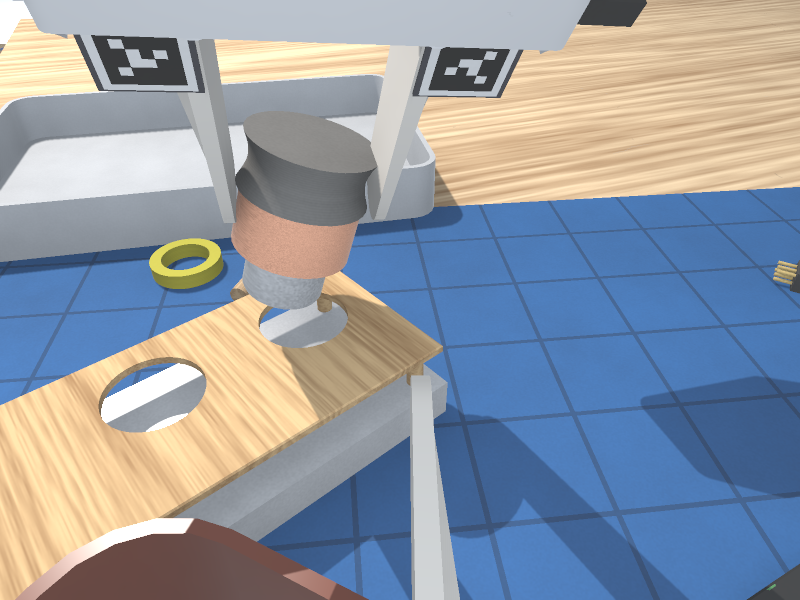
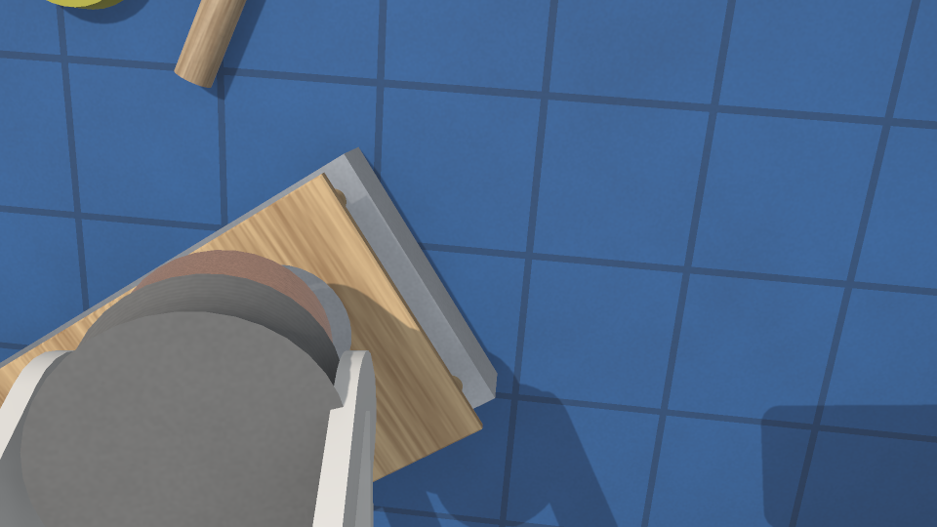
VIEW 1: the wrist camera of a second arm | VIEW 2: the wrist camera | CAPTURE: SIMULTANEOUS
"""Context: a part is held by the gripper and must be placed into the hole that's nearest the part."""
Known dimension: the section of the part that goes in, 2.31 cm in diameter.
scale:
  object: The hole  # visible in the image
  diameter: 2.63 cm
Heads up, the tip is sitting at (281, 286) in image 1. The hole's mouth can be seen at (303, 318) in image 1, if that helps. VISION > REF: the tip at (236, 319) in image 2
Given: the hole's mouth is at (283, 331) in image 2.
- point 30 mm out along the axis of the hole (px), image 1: (292, 230)
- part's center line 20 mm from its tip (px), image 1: (294, 227)
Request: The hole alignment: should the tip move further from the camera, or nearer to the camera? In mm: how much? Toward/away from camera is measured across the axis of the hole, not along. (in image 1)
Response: 6 mm nearer
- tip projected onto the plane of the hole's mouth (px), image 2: (254, 303)
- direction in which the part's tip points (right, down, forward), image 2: [-0.21, -0.27, 0.94]
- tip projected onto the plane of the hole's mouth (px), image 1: (285, 308)
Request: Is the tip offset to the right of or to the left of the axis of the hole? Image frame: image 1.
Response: left
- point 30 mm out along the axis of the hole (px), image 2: (214, 405)
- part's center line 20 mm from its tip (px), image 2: (222, 365)
